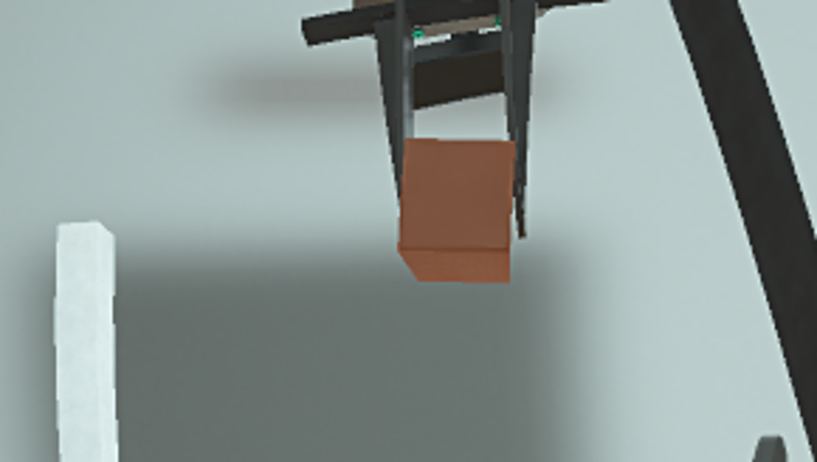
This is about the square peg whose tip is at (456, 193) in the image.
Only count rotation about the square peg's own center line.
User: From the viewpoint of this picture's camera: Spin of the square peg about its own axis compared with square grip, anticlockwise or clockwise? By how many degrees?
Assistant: 9 degrees clockwise
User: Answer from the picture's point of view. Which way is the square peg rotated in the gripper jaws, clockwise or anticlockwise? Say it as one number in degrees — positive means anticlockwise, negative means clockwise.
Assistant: -9
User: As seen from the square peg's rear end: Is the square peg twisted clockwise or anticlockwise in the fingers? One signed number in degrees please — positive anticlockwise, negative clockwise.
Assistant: 9
